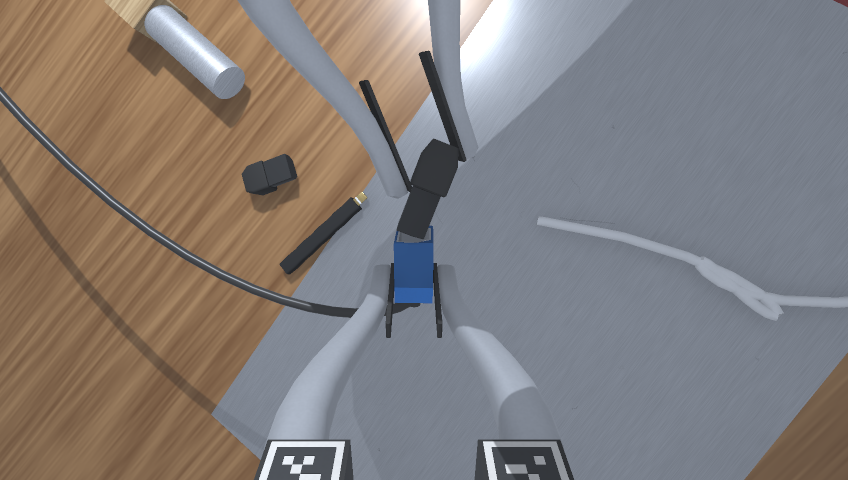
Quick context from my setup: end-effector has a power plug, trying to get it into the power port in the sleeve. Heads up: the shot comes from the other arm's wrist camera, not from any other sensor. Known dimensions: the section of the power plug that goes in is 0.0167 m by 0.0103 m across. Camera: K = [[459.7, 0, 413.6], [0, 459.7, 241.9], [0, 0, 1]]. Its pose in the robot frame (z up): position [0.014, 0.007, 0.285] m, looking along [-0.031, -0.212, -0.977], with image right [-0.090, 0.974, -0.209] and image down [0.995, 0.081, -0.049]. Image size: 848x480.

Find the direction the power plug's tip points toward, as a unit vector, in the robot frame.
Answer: [0.93, -0.32, -0.15]

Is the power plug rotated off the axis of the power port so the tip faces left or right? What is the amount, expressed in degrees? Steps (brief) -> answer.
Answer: Tip at (410, 231)
30 mm back along its center line: (441, 153)
If it were straight, that would be at (410, 148)
The difference has a component of 31.1 px right
At about 2.88 px/mm, that's 31.1 / 2.88 = 10.8 mm
Its back end leans asin(10.8 / 30) = 21° that way, so its tip points left
=> 21° left

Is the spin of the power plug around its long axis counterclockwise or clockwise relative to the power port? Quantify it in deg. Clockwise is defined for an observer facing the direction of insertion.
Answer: 1° clockwise

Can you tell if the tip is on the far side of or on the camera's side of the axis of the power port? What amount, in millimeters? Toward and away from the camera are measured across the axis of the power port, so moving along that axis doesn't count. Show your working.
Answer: Tip at (410, 231), power port at (414, 233)
Gap along the axis ≈ 2.8 mm
Pushed straight in, it lands at (410, 238)
Its miss has a component of 4.9 px towards the camera
Scale that way ≈ 0.9 px/mm
Offset = 4.9 / 0.9 = 5.4 mm
=> 5.4 mm to the camera's side

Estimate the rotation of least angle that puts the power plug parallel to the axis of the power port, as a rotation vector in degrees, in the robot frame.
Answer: [7, 13, 17]

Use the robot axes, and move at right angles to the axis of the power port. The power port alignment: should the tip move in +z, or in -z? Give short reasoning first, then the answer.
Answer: Move right ≈ 1.5 mm, along [-0.09, 0.97, -0.21]
Move away from the camera ≈ 5.5 mm, along [-0.37, -0.23, -0.90]
z: 1.5 × -0.21 + 5.5 × -0.9 = -5.3 mm
=> -z

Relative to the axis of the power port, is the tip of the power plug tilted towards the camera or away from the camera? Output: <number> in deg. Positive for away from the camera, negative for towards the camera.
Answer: -8

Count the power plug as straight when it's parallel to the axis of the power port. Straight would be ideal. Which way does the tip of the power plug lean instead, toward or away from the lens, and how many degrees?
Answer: Toward the lens, 8°
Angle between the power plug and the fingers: 45°
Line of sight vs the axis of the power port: 71°
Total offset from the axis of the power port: 5.7 mm
